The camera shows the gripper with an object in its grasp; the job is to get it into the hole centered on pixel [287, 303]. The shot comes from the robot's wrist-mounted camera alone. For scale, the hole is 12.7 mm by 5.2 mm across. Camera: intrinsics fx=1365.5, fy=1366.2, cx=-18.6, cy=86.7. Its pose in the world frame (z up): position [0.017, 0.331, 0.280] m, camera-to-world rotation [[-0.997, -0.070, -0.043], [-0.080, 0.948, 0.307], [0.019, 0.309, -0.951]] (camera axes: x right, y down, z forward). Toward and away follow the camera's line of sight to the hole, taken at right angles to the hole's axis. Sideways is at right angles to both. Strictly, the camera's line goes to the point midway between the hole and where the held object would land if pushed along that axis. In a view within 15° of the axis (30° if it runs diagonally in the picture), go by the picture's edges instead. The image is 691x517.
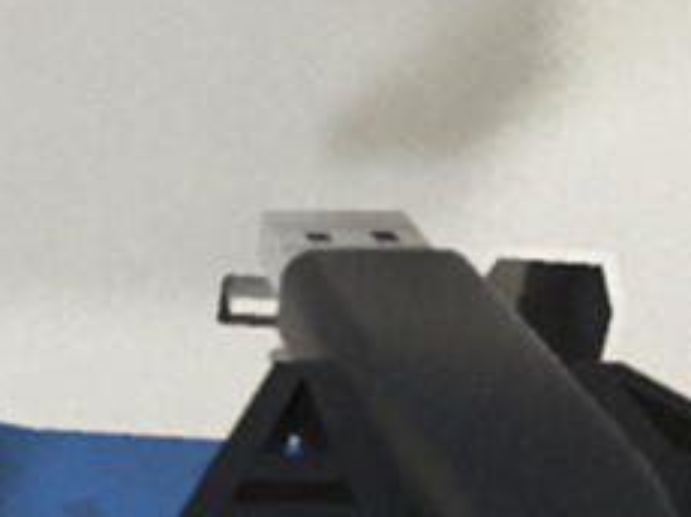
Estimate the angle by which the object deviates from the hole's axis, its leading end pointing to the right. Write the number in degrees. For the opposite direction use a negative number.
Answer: -1
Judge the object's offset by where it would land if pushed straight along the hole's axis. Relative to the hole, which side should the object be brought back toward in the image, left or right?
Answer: Left
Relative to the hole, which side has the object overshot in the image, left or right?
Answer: Right
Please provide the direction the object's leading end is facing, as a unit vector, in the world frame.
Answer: [0.01, 0.02, -1.00]
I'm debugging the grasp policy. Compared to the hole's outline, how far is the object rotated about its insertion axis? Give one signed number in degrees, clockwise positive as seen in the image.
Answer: -4°
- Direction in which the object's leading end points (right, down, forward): [-0.03, -0.29, 0.96]
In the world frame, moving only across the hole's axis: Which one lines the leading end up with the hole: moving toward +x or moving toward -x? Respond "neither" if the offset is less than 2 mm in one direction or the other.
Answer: neither
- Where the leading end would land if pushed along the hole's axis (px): (304,194)
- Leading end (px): (329,234)
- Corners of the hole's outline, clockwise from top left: (222,273), (360,282), (351,333), (215,324)
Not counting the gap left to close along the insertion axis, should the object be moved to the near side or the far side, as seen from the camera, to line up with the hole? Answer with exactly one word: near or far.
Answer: far
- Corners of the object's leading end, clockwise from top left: (259,209), (404,209), (398,259), (256,259)
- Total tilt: 1°
